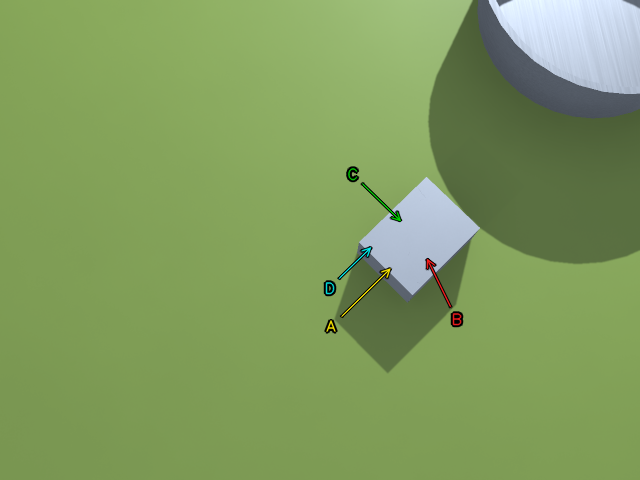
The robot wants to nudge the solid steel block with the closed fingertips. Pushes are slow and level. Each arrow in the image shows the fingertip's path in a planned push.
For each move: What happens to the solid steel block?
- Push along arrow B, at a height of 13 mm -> It slides along with almost no turn.
